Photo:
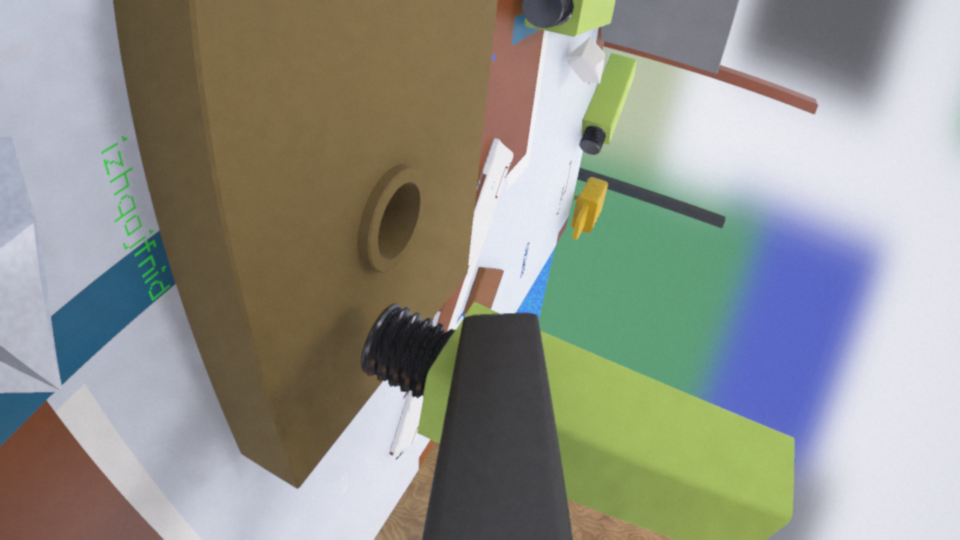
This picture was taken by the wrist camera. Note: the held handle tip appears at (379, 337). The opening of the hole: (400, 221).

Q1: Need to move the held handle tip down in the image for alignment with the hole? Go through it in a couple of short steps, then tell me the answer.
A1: Leading end at (379, 337), hole at (400, 221)
Gap along the axis ≈ 5.2 mm
Pushed straight in, it lands at (357, 327)
Its miss has a component of 115.1 px down in the image
Scale that way ≈ 4.92 px/mm
Offset = 115.1 / 4.92 = 23.4 mm
=> no
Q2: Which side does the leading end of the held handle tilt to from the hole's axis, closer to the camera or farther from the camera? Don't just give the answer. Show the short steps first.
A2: If it were straight, the held handle would be seen about 67° from end-on
It's seen about 73° from end-on
Its tail end leans 73 - 67 = 6° farther from the camera, so its leading end points closer to the camera
=> closer
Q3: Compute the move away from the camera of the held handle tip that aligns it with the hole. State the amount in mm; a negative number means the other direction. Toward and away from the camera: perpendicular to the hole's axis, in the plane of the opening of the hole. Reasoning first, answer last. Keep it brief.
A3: Leading end at (379, 337), hole at (400, 221)
Gap along the axis ≈ 5.2 mm
Pushed straight in, it lands at (357, 327)
Its miss has a component of 0.4 px closer to the camera
Scale that way ≈ 2.1 px/mm
Offset = 0.4 / 2.1 = 0.2 mm
=> +0.2
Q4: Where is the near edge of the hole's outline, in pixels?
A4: (384, 210)
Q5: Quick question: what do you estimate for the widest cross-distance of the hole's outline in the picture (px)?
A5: 81 px
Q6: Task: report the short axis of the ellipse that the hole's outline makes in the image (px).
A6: 35 px
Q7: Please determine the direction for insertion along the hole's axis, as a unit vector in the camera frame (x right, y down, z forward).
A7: [-0.90, -0.33, 0.27]
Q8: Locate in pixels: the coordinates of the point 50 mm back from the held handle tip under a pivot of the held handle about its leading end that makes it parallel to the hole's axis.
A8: (618, 435)
